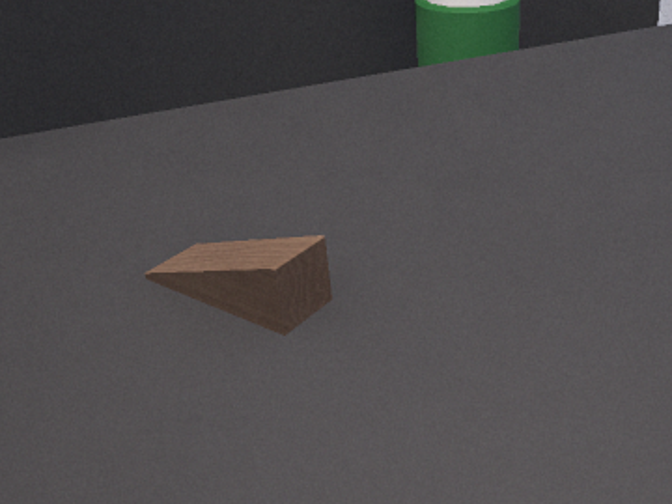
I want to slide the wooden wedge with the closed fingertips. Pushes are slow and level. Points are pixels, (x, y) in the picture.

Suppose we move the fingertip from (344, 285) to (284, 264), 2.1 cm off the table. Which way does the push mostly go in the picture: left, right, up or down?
left

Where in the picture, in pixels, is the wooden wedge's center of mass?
(252, 275)

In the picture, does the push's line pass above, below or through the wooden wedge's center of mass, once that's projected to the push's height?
Through it

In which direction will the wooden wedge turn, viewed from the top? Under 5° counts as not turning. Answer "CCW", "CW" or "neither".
neither
